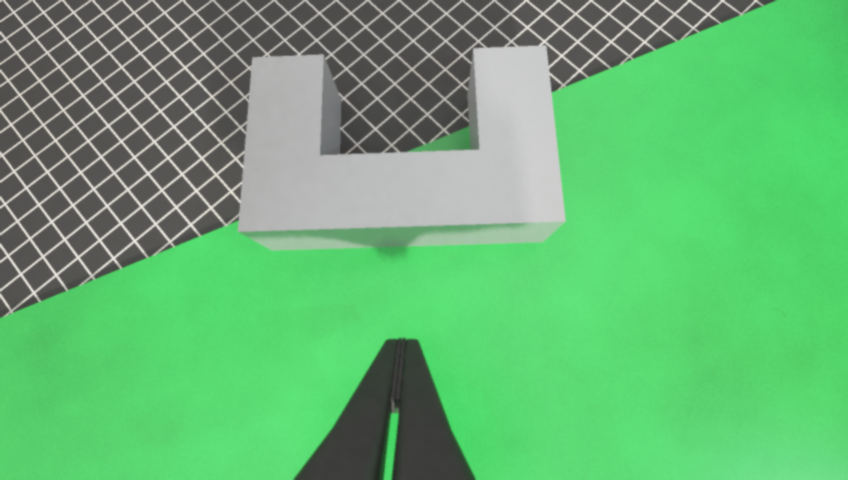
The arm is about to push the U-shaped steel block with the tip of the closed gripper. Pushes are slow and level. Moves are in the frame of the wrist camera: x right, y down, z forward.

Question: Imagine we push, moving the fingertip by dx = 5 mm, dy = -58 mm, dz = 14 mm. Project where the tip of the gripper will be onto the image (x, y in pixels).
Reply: (419, 159)

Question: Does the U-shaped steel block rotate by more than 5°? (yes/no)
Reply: yes
